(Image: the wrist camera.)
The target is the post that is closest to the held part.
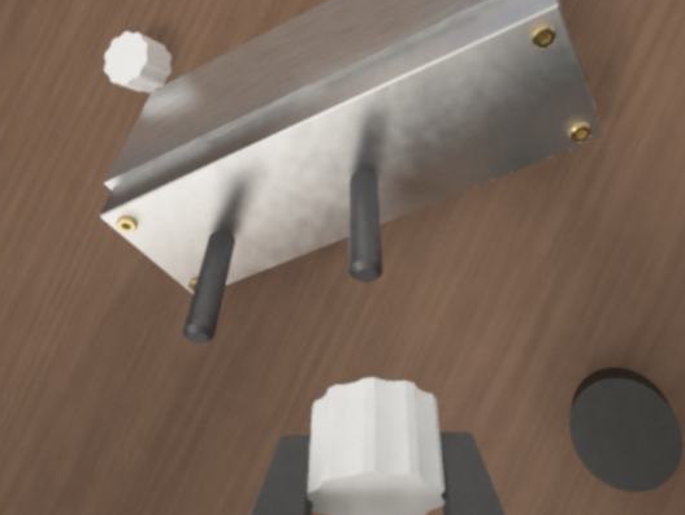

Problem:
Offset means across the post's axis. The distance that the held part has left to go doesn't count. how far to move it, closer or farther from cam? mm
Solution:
farther, 7.9 mm

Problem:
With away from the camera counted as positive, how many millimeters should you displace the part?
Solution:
7.9 mm

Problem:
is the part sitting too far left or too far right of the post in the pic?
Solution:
too far right

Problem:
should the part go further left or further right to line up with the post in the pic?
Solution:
further left

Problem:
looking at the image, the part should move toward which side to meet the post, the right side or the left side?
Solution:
the left side
